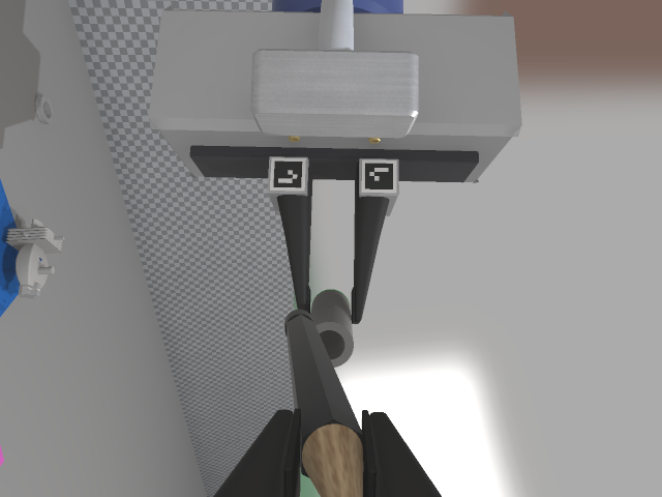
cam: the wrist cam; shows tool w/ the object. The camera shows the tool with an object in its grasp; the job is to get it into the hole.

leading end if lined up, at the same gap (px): (329, 346)
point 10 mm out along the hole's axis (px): (328, 355)
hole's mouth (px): (329, 345)
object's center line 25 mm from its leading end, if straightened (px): (292, 348)
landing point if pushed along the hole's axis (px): (299, 321)
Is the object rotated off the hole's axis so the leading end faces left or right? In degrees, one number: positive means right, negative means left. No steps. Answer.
-6
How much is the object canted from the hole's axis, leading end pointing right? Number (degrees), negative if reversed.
-6
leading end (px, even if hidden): (298, 323)
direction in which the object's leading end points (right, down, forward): [-0.12, -0.03, 0.99]
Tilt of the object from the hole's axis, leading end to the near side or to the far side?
far side
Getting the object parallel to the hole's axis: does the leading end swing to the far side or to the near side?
near side
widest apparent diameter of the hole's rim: 31 px
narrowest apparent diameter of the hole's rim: 29 px
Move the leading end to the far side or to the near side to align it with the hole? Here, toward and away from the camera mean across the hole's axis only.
far side
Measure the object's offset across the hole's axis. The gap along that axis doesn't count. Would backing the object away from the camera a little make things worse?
No
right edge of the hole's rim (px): (344, 347)
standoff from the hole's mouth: 1.4 mm
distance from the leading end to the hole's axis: 14.7 mm
